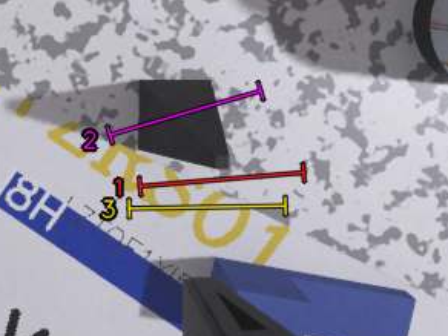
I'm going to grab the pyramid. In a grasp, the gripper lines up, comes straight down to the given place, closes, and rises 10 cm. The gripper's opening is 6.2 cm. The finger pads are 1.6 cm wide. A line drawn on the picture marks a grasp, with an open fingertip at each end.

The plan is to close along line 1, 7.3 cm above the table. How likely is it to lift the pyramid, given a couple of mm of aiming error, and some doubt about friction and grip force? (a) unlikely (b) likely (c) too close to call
b
